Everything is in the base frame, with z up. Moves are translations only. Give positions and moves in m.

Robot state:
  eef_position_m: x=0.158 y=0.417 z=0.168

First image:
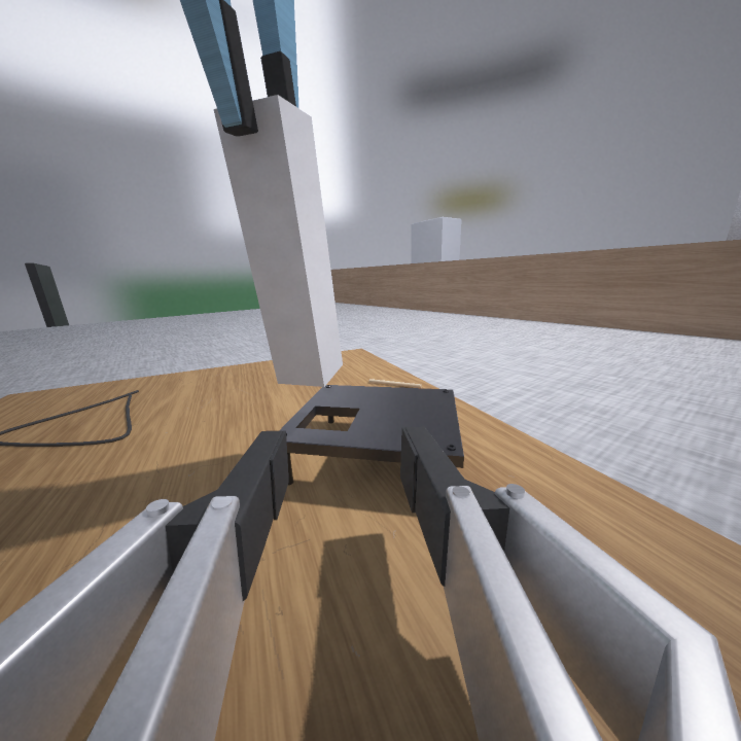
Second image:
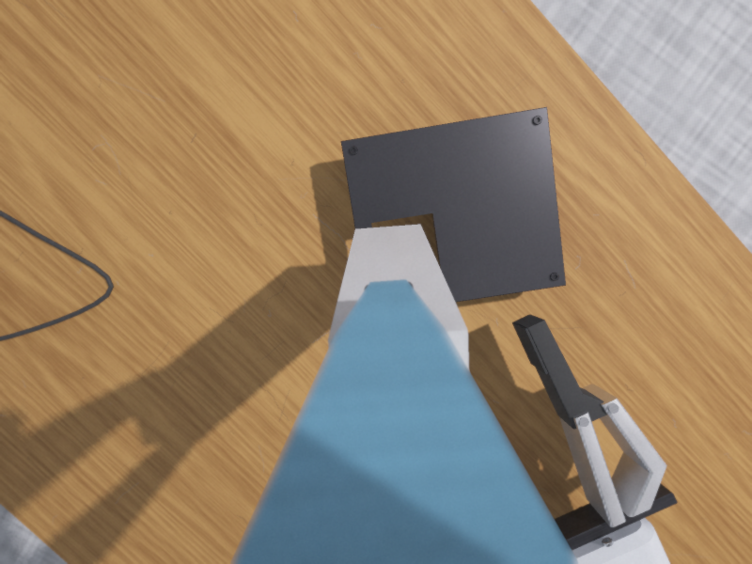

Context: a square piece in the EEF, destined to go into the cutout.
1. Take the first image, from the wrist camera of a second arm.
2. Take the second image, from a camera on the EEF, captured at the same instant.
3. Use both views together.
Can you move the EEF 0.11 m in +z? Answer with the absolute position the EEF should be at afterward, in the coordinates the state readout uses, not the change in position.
x=0.158 y=0.417 z=0.278
